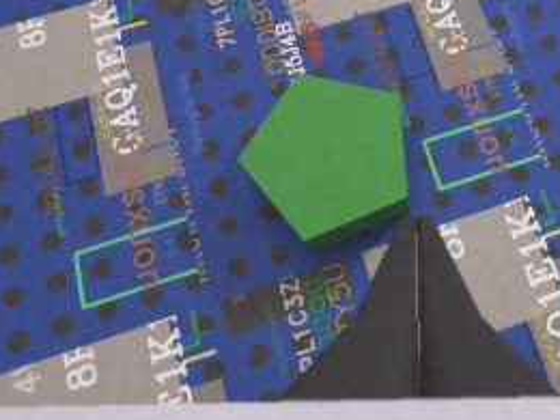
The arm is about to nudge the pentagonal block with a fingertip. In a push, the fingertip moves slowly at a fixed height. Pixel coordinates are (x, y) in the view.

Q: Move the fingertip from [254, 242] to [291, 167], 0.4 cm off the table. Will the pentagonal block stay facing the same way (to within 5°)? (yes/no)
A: no

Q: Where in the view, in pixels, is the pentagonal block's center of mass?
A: [333, 159]
